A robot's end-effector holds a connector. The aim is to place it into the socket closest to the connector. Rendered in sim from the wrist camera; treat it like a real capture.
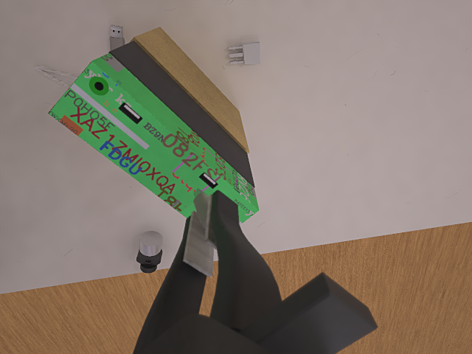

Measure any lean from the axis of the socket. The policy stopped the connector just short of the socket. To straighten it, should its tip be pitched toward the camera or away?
Its tip should be pitched toward the camera.

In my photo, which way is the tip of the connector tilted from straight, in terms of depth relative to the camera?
Away from the camera

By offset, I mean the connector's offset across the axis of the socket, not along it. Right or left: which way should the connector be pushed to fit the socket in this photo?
It should be pushed to the right.

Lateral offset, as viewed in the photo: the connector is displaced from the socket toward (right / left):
Left

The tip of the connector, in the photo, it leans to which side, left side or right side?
left

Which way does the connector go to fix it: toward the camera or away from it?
Toward the camera, 4 mm.

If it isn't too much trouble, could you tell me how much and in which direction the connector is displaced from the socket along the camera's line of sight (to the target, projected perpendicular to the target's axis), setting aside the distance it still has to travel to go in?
4 mm away from the camera

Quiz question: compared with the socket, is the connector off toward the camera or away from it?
Away from it
